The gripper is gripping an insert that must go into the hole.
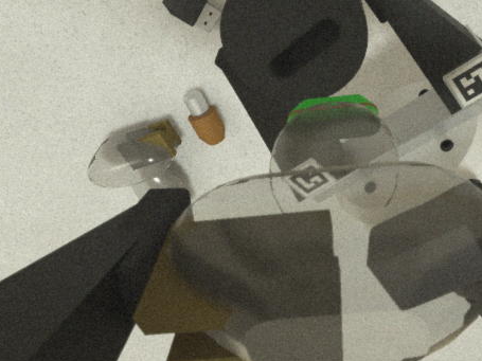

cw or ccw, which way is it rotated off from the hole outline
cw
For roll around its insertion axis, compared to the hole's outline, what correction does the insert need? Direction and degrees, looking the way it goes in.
Counterclockwise 32°
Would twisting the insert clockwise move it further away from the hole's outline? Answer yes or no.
Yes
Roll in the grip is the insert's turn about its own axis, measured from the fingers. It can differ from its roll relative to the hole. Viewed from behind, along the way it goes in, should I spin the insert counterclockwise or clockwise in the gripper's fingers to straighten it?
clockwise
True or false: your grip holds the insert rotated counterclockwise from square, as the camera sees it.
True
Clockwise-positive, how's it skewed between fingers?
-6°
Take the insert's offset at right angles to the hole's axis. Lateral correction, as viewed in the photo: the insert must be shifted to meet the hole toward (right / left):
Left
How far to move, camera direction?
9.4 mm toward the camera.
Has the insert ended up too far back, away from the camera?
Yes
